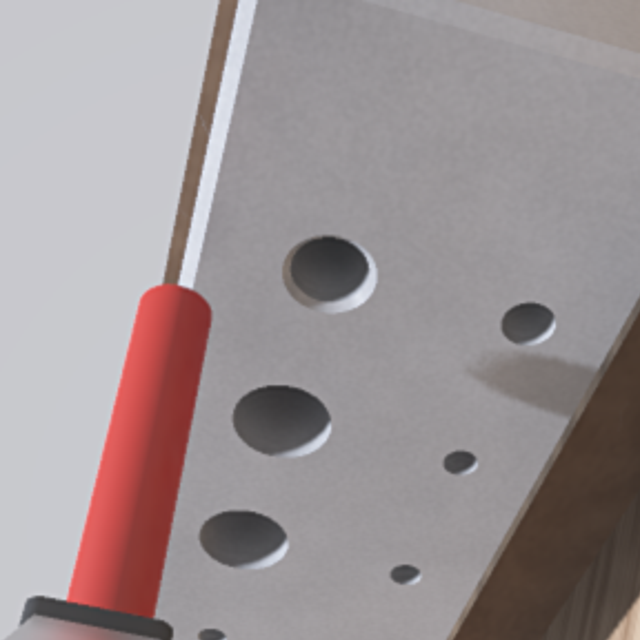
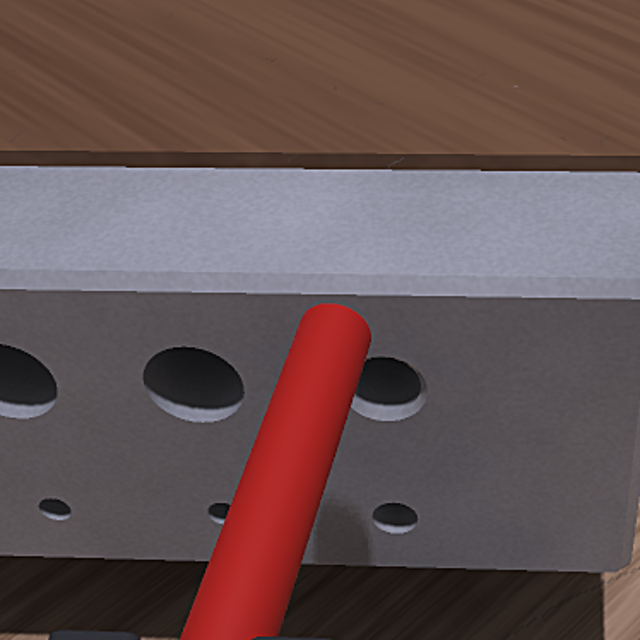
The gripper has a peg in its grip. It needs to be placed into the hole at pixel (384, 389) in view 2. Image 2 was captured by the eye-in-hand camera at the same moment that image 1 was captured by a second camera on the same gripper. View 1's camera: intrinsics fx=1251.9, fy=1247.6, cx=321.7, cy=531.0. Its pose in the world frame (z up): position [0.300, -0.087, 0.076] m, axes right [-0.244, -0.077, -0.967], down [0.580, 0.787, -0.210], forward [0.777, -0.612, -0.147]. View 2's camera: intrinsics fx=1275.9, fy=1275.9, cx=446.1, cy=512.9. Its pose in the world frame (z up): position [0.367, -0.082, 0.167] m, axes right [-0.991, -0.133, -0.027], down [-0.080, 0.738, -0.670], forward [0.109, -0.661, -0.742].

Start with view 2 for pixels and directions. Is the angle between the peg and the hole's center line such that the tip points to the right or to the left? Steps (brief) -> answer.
Tip at [337, 327]
30 mm back along its center line: [267, 529]
If it were straight, that would be at [300, 531]
The difference has a component of 33.4 px to the left
At about 10.58 px/mm, that's 33.4 / 10.58 = 3.2 mm
Its tail end leans asin(3.2 / 30) = 6° that way, so its tip points to the right
So: Right

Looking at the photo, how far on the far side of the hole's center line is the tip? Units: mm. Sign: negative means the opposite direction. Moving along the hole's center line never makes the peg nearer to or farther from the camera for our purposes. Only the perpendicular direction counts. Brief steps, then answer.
View 2: tip at [337, 327], hole at [384, 389]
View 1: tip at [176, 306], hole at [329, 275]
Let g be the gap along the axis, d the offset away from view 2's camera, and s the offset to the right in view 2
s ≈ -6.5 mm
In view 2 it looks -6.1 mm out along the axis: 0.68 g + 0.73 d + 0.02 s = -6.1
In view 1 it looks -16.3 mm across the axis (right is positive): 0.93 d + 0.37 s = -16.3
Solving: g = 7.3 mm, d = -14.9 mm
So: -14.9

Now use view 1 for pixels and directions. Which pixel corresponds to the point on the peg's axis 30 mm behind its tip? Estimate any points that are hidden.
[128, 525]

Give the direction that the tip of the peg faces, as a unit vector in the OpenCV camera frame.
[0.08, -0.81, 0.59]

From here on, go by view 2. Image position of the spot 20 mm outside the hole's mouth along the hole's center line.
[367, 509]

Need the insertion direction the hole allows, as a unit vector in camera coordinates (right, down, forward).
[0.06, -0.74, 0.67]

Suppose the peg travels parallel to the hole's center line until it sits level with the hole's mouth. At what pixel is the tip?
[344, 285]

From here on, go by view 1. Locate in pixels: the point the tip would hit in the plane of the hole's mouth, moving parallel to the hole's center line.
[185, 265]
